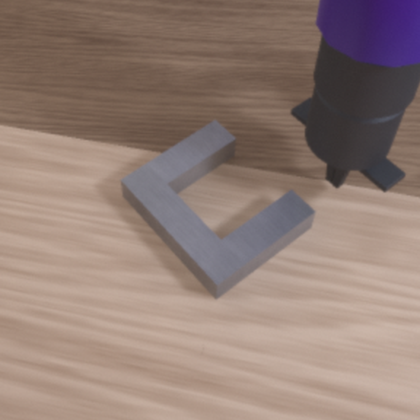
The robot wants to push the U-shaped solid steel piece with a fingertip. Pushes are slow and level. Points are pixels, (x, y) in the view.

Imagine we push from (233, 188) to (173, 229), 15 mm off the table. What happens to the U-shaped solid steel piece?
It slides along with almost no turn.
